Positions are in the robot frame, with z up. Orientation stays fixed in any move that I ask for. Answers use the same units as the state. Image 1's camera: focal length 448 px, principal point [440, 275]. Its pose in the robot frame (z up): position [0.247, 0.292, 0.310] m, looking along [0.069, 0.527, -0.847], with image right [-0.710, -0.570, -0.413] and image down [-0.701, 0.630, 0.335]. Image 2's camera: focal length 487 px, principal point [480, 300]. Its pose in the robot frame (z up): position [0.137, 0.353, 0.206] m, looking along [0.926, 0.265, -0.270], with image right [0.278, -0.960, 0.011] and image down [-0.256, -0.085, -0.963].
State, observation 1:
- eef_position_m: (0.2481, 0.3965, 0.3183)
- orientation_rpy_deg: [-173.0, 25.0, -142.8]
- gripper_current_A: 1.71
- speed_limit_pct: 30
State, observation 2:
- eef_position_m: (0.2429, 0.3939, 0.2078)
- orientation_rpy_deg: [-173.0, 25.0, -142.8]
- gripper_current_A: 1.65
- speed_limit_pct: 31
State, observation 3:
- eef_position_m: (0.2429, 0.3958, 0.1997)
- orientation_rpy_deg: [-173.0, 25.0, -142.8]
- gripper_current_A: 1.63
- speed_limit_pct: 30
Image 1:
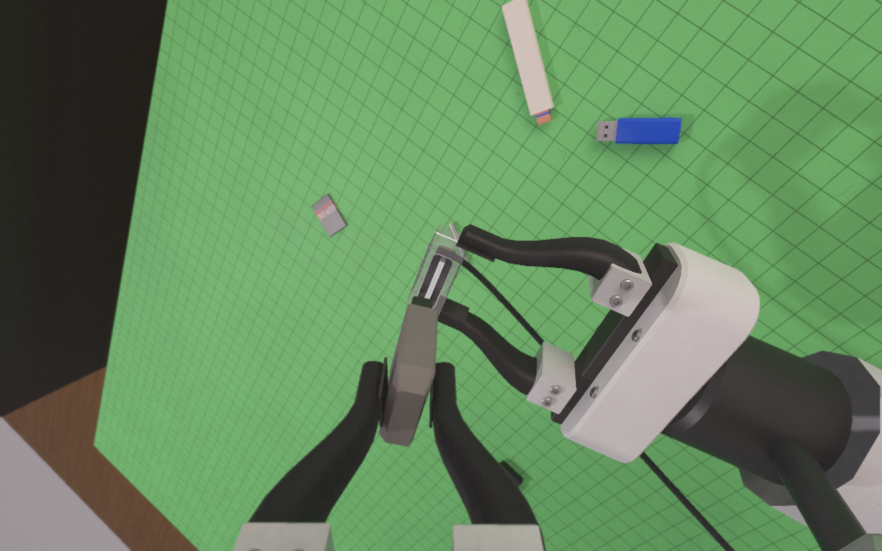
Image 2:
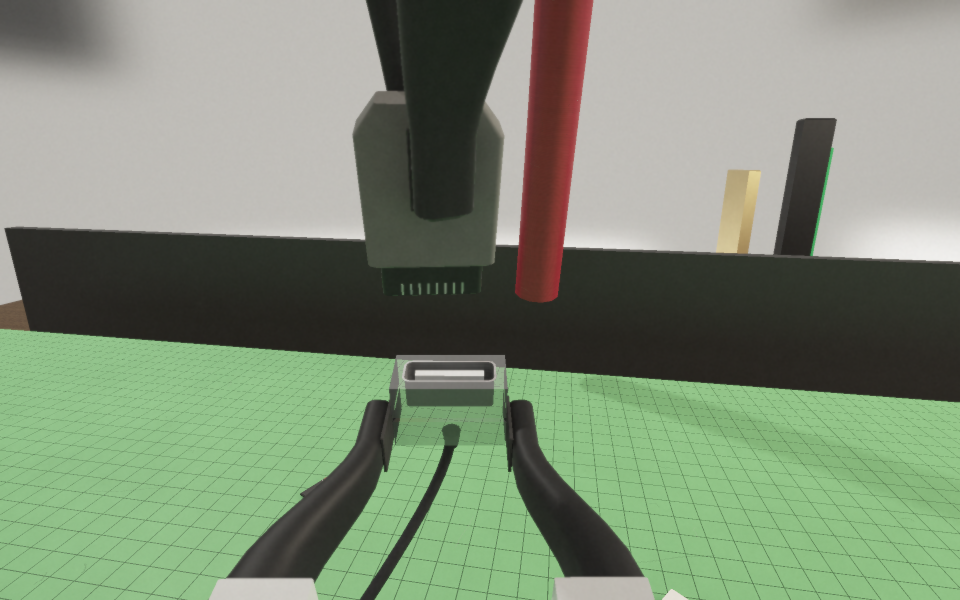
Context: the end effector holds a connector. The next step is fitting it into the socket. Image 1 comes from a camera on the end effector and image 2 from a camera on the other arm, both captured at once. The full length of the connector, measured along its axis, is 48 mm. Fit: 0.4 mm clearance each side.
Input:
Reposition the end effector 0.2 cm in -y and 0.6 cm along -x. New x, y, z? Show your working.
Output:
Now at (0.2429, 0.3958, 0.1997)
Move by (-0.0060, -0.0020, 0.0000)
x: 0.2429 - 0.0060 = 0.2369
y: 0.3958 - 0.0020 = 0.3938
z: 0.1997 + 0.0000 = 0.1997
=> (0.2369, 0.3938, 0.1997)
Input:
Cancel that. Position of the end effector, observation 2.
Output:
(0.2429, 0.3939, 0.2078)
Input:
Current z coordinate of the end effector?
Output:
0.1997
